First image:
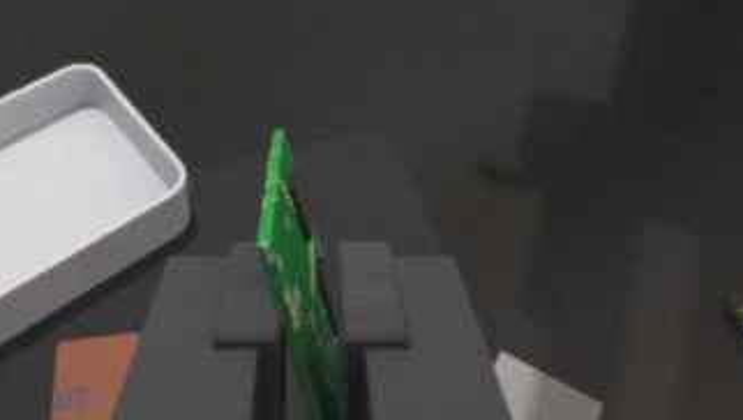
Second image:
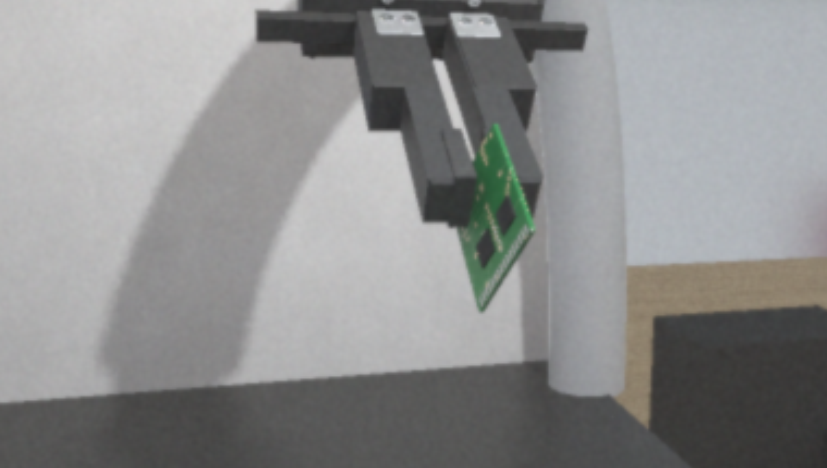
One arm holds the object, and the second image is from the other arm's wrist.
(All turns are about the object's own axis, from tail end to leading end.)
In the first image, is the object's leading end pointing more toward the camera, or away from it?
Away
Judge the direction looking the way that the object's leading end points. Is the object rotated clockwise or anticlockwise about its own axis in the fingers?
Anticlockwise
